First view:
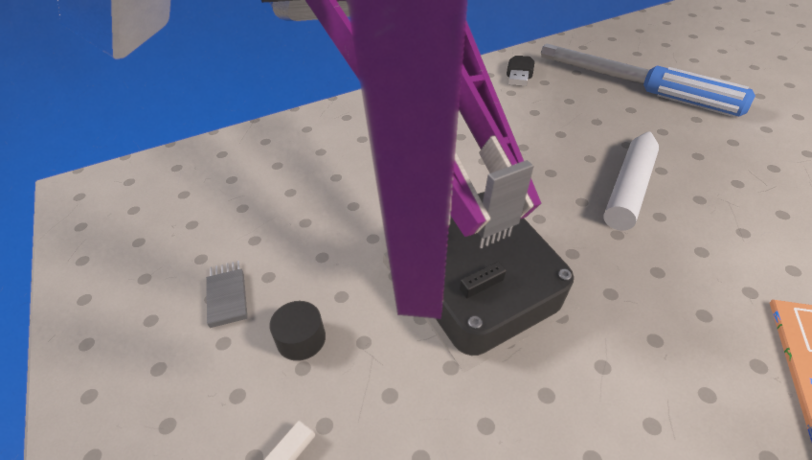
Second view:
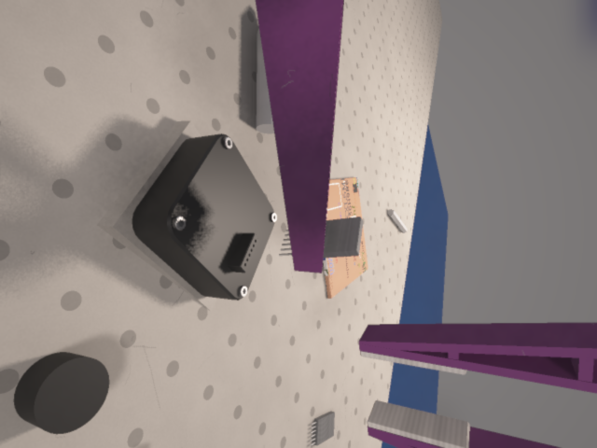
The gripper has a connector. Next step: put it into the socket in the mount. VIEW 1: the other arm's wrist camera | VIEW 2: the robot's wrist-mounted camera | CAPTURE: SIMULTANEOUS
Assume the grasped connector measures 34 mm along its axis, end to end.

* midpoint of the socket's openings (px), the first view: [483, 274]
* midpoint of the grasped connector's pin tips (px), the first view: [495, 241]
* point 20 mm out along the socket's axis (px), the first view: [490, 243]
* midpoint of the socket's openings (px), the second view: [250, 252]
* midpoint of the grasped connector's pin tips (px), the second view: [283, 242]
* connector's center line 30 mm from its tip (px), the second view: [350, 236]
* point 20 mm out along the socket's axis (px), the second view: [290, 254]
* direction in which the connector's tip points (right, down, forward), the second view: [-0.89, 0.10, 0.45]
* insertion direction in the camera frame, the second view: [-0.90, 0.00, 0.44]
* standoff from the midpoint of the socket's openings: 15.9 mm
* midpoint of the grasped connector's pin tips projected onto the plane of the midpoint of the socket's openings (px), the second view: [251, 241]
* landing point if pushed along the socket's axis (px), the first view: [489, 265]
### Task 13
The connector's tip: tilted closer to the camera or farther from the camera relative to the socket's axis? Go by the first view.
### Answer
closer
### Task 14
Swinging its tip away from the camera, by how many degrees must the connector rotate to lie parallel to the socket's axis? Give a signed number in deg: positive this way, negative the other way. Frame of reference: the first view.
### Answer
6
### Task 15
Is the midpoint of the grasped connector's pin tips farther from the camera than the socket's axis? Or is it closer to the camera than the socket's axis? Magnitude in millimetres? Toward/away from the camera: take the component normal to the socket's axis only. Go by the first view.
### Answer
farther, 4.8 mm
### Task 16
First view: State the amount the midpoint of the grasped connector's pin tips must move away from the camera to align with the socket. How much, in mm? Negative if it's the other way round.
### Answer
-4.8
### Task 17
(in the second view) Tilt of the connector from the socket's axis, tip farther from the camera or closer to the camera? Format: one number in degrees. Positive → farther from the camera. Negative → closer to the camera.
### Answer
1
